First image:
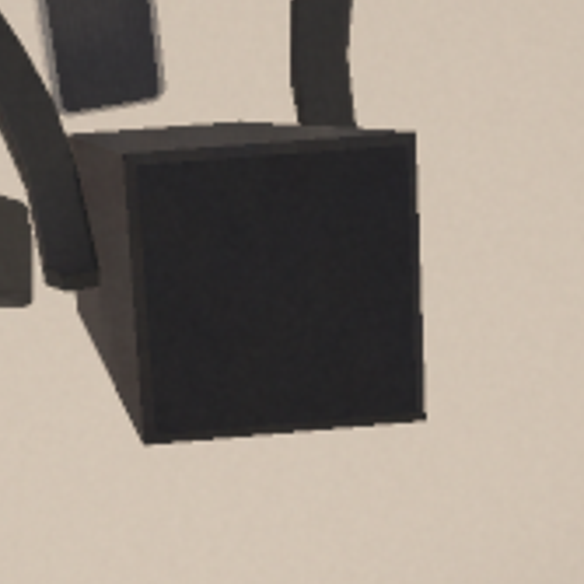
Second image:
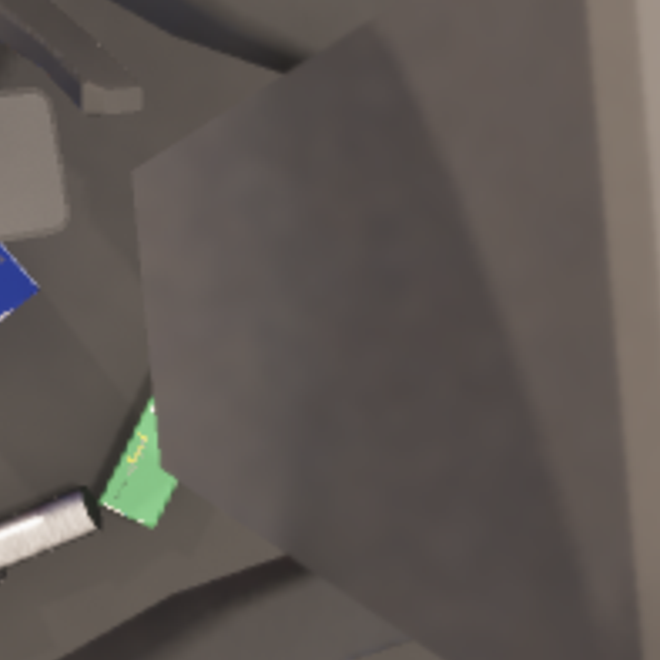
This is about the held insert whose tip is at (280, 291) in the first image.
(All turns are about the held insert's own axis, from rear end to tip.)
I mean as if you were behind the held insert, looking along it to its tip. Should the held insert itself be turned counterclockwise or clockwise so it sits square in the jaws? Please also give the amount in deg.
clockwise, 5°
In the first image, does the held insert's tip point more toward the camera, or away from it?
toward
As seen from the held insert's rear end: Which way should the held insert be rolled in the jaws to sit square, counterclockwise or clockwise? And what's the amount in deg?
clockwise, 5°
